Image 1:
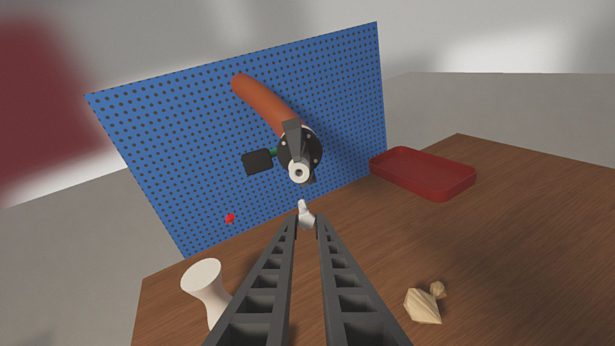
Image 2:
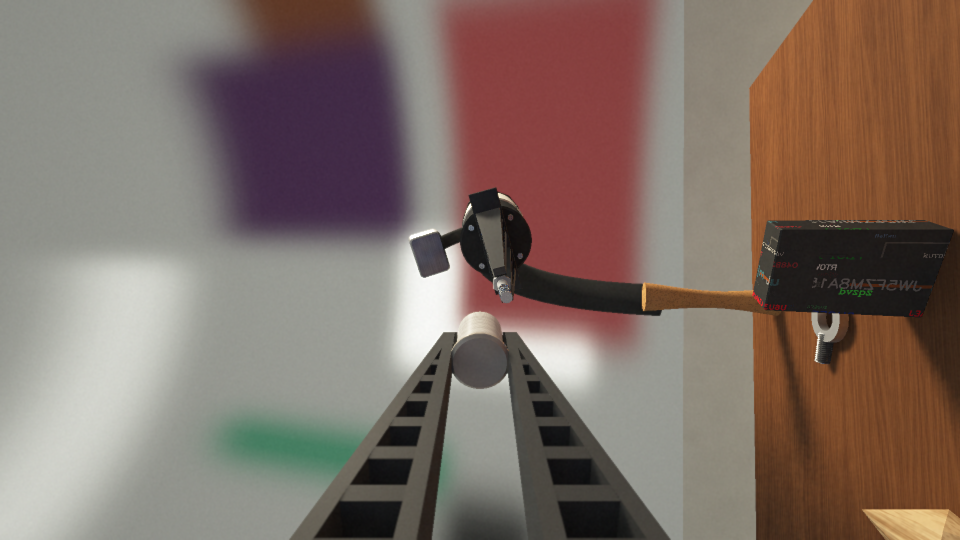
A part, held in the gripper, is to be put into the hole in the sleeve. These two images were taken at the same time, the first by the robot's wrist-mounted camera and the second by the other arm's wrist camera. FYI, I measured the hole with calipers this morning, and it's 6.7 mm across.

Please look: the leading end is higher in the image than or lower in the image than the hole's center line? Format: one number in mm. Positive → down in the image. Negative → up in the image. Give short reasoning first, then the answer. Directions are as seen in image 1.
Leading end at [302, 203], hole at [299, 173]
Gap along the axis ≈ 38.9 mm
Pushed straight in, it lands at [301, 187]
Its miss has a component of 14.8 px down in the image
Scale that way ≈ 1.16 px/mm
Offset = 14.8 / 1.16 = 12.8 mm
So: 12.8

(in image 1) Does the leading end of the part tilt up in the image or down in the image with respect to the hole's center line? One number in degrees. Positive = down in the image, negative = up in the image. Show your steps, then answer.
Leading end at [302, 203]
30 mm back along its center line: [305, 219]
If it were straight, that would be at [302, 220]
The difference has a component of 1.5 px up in the image
At about 1.62 px/mm, that's 1.5 / 1.62 = 0.9 mm
Its tail end leans asin(0.9 / 30) = 2° that way, so its leading end points down in the image
So: 2

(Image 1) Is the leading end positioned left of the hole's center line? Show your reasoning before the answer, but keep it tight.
Leading end at [302, 203], hole at [299, 173]
Gap along the axis ≈ 38.9 mm
Pushed straight in, it lands at [301, 187]
Its miss has a component of 2.2 px right
Scale that way ≈ 1.2 px/mm
Offset = 2.2 / 1.2 = 1.8 mm
So: No
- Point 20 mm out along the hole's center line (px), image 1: [299, 178]
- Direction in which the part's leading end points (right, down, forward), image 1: [-0.09, -0.19, 0.98]
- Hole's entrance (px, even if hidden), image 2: [480, 332]
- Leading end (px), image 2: [506, 297]
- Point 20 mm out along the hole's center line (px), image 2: [480, 314]
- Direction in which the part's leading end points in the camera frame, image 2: [0.01, 0.17, -0.99]
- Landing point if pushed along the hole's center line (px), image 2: [513, 328]
